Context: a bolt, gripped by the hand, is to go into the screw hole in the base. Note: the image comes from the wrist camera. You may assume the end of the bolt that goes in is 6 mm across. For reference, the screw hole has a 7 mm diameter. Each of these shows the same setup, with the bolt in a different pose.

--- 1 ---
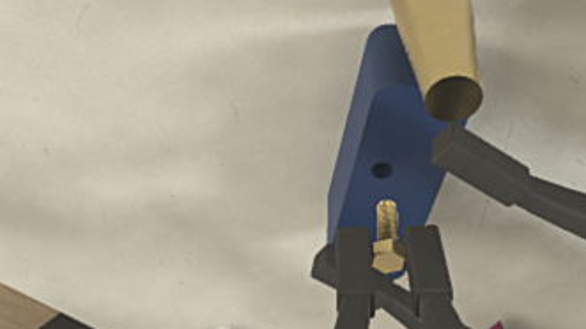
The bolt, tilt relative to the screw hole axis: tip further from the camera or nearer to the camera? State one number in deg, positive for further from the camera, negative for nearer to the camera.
0
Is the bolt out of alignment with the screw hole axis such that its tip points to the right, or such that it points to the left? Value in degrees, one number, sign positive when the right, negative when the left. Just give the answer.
2

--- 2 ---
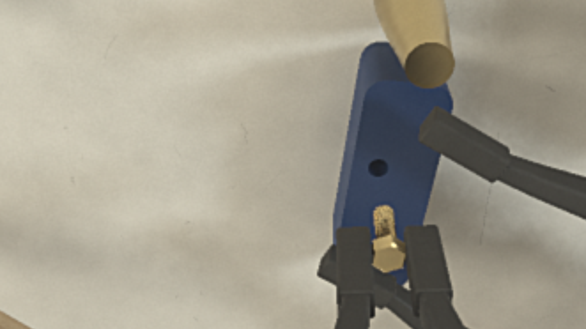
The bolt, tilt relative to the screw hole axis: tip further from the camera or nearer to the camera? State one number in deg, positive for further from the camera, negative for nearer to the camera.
0
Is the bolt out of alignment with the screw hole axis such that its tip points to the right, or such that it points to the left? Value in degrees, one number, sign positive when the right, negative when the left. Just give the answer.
0

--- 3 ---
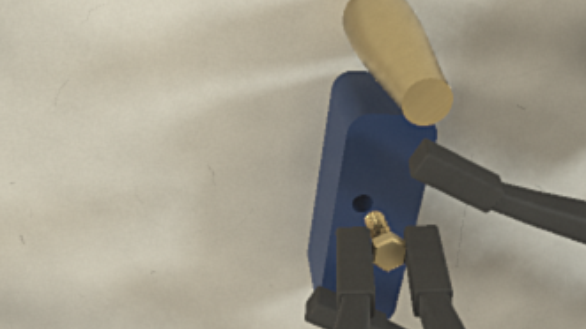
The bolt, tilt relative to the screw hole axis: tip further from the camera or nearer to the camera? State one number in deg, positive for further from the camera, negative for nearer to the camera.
8
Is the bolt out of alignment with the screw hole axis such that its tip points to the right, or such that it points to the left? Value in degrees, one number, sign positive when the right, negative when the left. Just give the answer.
-2

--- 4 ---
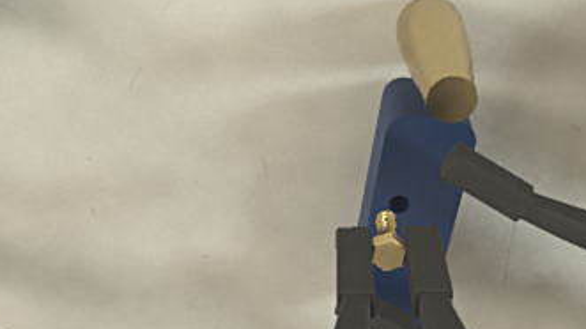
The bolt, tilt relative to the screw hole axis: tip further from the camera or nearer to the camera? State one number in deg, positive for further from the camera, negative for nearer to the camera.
5
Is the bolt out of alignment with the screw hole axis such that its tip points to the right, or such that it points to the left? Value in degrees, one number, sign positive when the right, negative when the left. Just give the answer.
0

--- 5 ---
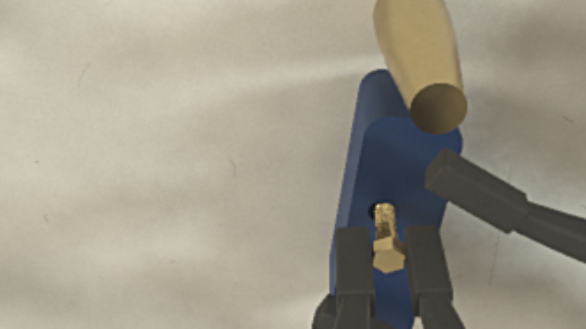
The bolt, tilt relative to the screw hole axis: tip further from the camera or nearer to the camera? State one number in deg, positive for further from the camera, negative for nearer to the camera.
-4
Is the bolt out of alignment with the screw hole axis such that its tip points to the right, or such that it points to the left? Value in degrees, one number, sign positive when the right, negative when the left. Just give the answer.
1

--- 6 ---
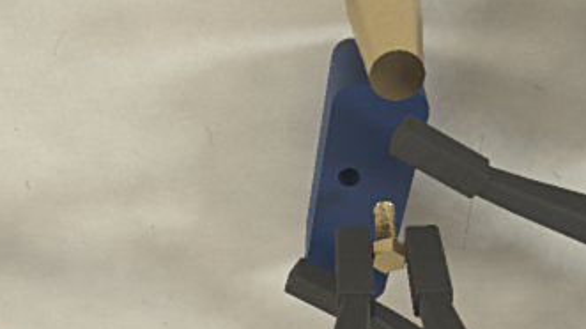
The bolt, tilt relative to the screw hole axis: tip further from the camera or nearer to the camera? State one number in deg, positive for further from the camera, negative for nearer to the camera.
-5
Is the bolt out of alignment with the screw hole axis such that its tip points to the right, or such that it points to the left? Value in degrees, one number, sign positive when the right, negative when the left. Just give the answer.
1

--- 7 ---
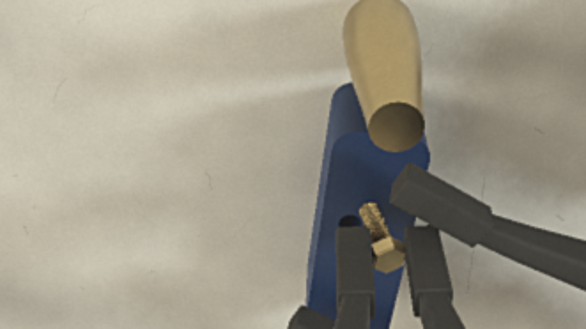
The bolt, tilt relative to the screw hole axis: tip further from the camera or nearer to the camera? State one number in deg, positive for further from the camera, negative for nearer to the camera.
-8
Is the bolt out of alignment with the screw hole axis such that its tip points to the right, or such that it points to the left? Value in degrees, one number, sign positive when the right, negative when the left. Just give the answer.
-13

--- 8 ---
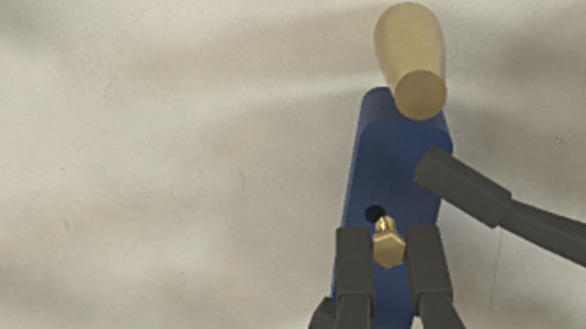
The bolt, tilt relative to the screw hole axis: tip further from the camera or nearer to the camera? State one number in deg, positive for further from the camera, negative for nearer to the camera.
10
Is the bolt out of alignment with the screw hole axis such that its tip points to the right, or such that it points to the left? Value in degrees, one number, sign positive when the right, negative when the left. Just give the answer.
-1
